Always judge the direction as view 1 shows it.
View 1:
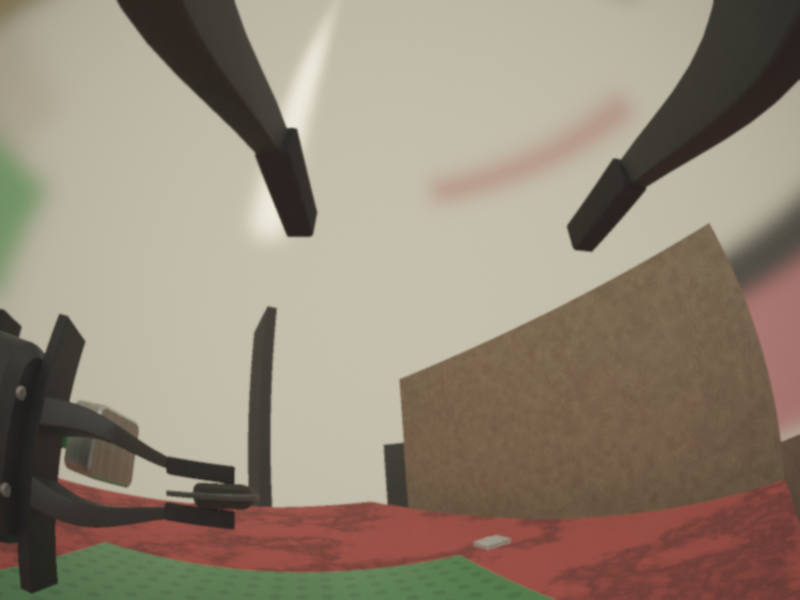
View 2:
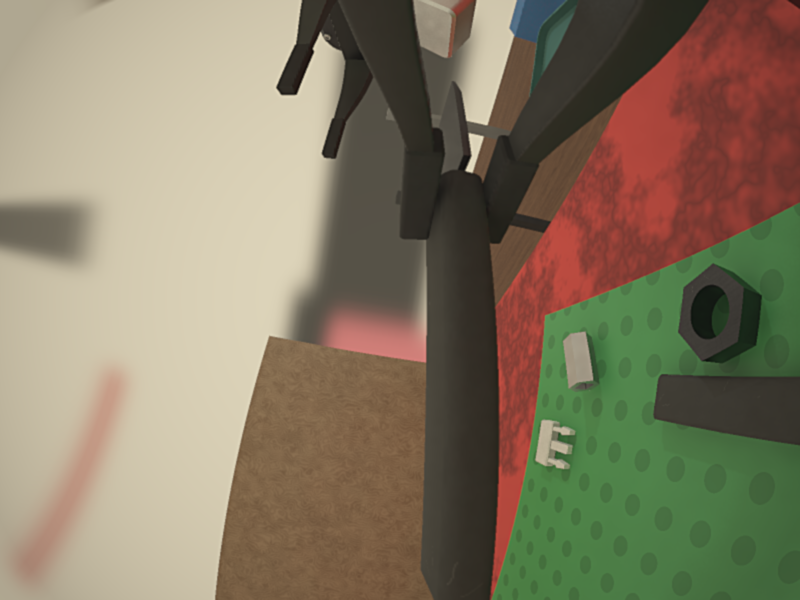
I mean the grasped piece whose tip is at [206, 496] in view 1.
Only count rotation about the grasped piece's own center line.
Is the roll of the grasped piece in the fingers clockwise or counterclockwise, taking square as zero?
Counterclockwise

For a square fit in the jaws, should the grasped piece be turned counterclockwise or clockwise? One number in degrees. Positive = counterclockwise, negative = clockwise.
-4
